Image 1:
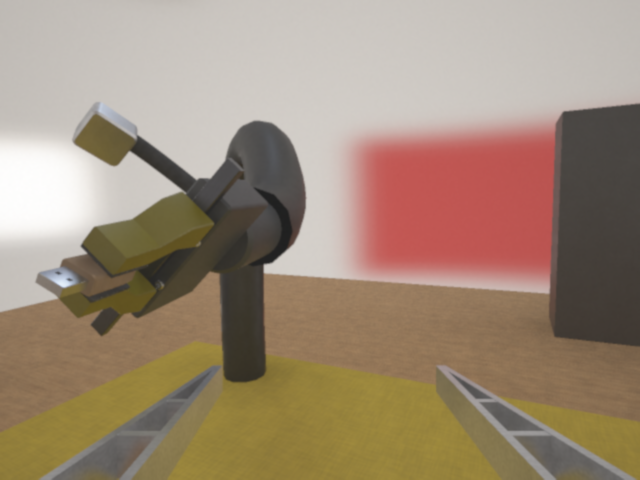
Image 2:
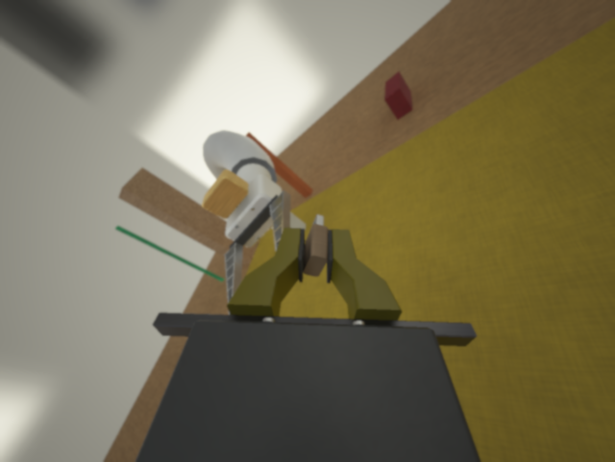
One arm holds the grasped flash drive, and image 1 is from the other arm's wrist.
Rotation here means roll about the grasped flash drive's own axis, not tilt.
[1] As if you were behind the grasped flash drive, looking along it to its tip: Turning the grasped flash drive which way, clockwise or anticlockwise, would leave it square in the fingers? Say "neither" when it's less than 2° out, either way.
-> Anticlockwise
